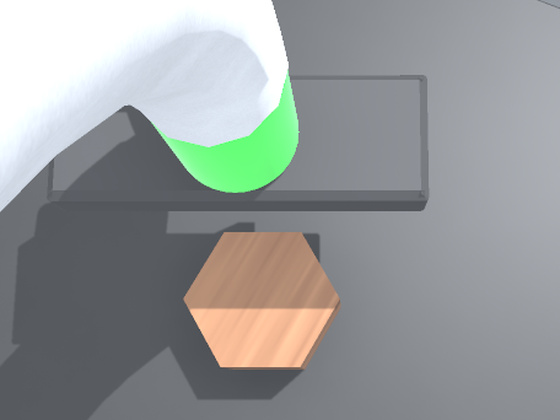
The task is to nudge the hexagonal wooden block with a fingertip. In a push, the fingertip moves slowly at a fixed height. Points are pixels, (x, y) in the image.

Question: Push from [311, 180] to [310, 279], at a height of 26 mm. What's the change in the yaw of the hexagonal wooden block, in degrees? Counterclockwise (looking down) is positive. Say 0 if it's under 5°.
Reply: -18
